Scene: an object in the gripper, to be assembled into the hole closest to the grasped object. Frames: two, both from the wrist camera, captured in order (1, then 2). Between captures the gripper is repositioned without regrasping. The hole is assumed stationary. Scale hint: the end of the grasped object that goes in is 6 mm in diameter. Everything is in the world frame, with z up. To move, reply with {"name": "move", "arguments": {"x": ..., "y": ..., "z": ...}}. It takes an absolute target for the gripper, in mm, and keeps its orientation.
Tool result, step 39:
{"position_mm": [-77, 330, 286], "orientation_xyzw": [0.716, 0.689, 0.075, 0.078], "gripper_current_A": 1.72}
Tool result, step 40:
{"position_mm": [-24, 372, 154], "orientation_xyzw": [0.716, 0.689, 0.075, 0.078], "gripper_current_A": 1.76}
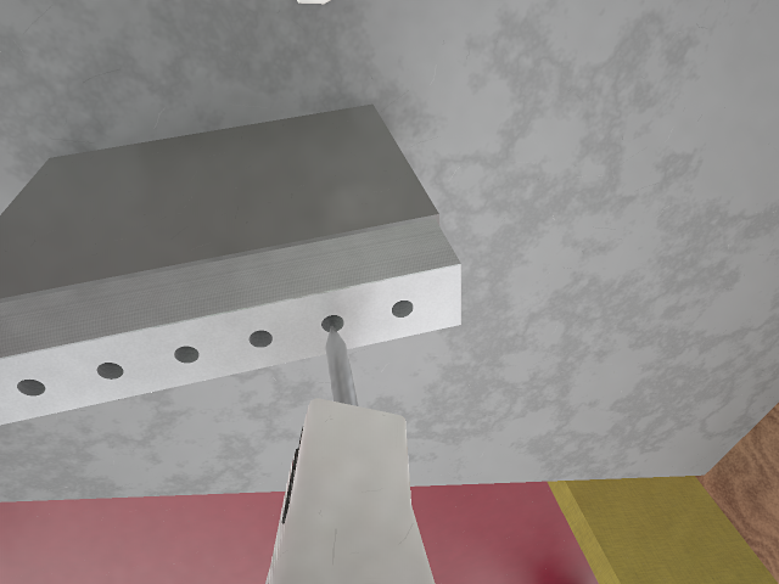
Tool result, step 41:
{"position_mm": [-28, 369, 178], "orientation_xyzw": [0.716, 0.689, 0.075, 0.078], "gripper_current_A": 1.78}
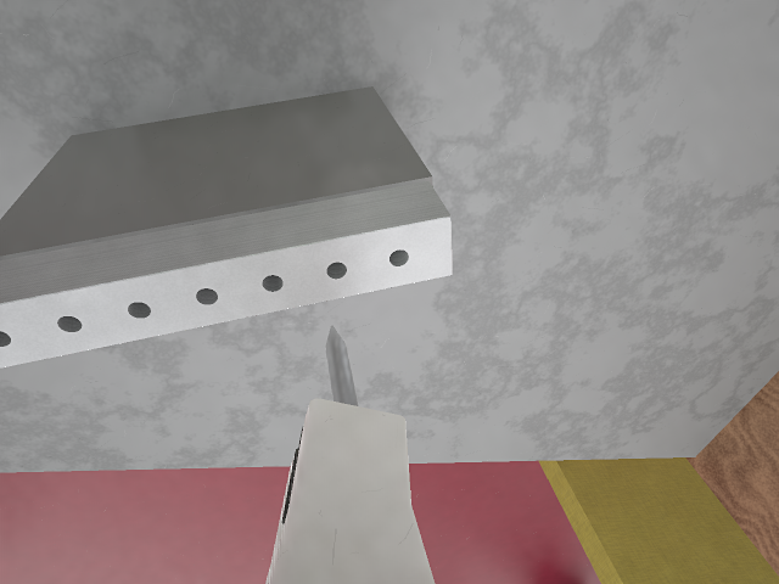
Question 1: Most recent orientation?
[0.716, 0.689, 0.075, 0.078]
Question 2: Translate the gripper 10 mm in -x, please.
{"name": "move", "arguments": {"x": -38, "y": 369, "z": 178}}
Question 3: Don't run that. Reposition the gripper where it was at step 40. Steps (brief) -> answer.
Now at [-28, 369, 178]
Move by [4, 3, -24]
x: -28 + 4 = -24
y: 369 + 3 = 372
z: 178 - 24 = 154
Answer: {"name": "move", "arguments": {"x": -24, "y": 372, "z": 154}}
